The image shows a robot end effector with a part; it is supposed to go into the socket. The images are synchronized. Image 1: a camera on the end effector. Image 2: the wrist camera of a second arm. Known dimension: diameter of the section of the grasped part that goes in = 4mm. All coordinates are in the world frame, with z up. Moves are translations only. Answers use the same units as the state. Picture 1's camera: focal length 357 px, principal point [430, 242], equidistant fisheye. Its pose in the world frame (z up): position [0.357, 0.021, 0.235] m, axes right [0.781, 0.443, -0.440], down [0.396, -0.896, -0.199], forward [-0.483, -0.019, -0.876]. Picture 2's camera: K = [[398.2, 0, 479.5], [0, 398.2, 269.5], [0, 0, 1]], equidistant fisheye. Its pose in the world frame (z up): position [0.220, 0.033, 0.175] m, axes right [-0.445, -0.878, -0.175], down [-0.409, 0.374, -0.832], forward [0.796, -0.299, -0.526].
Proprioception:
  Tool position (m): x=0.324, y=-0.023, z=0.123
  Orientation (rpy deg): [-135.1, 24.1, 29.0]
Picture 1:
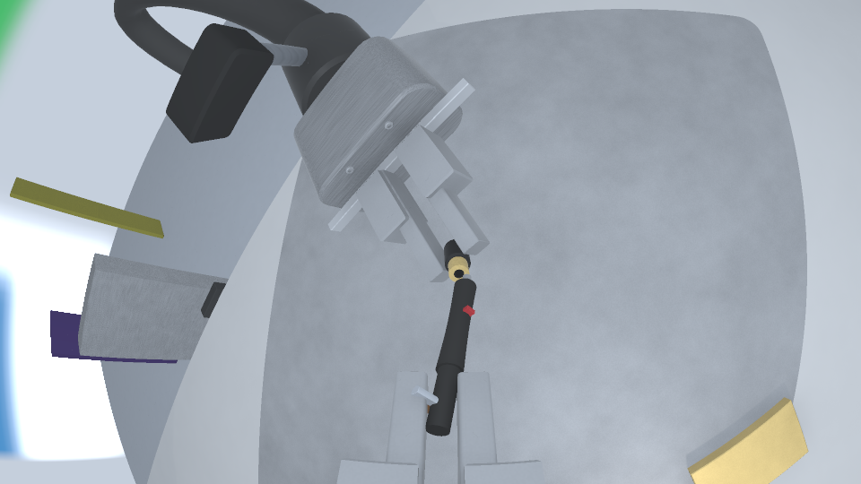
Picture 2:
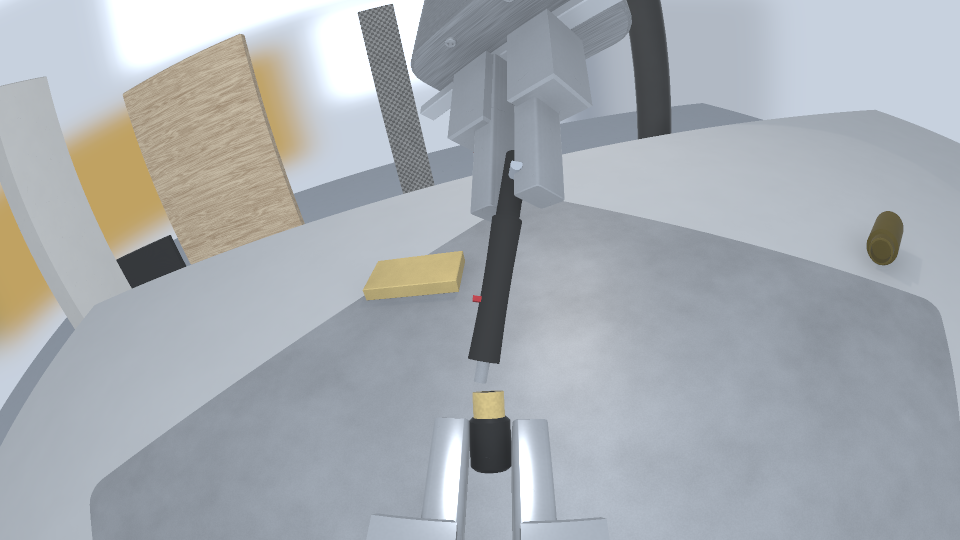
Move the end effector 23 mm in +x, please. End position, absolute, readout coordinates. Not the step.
x=0.347, y=-0.023, z=0.123
